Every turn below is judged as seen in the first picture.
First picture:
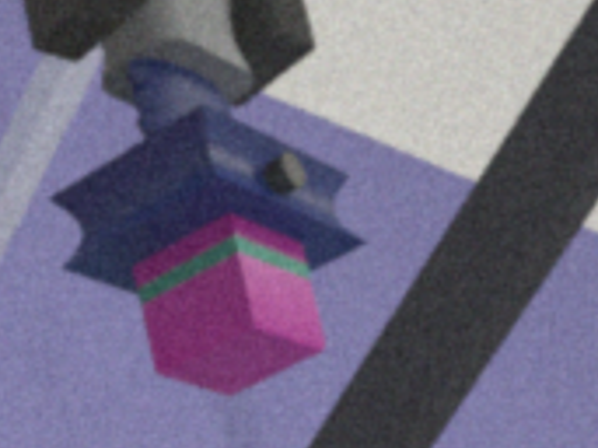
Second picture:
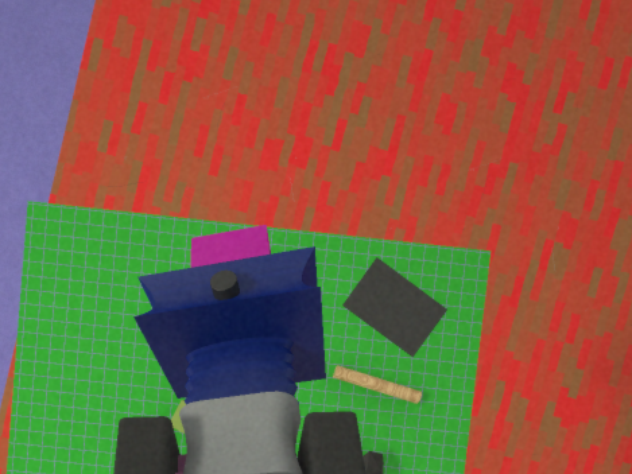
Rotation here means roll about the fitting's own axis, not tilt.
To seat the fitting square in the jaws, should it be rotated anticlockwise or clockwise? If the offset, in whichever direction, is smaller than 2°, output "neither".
anticlockwise
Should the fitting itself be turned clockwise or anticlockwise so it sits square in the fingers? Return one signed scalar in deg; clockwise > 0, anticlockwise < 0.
-10
